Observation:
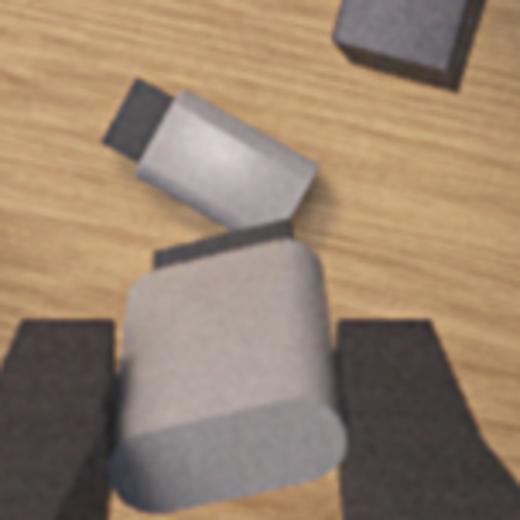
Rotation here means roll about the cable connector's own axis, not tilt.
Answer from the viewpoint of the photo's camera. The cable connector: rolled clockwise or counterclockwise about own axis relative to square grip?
Counterclockwise

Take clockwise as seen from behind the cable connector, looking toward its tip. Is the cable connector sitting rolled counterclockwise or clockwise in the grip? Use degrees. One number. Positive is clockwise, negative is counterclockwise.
-15

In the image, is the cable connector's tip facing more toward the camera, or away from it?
Away

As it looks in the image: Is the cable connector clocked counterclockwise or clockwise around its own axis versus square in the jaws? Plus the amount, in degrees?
15° counterclockwise
